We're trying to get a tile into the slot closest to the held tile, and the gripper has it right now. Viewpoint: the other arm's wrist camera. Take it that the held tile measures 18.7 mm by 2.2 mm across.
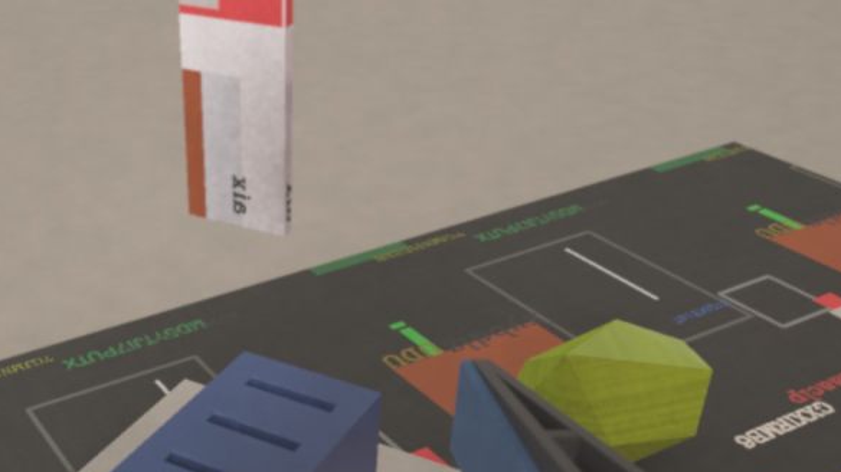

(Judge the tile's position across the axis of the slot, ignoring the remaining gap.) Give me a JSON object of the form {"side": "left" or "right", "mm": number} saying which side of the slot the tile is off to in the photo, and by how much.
{"side": "left", "mm": 1.8}

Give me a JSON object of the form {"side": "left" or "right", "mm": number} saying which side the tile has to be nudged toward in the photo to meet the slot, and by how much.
{"side": "right", "mm": 1.8}

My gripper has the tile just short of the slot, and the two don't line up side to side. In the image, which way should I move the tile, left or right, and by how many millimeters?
Right, 1.8 mm

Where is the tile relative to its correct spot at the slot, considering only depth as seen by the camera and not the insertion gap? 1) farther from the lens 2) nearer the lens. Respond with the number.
1
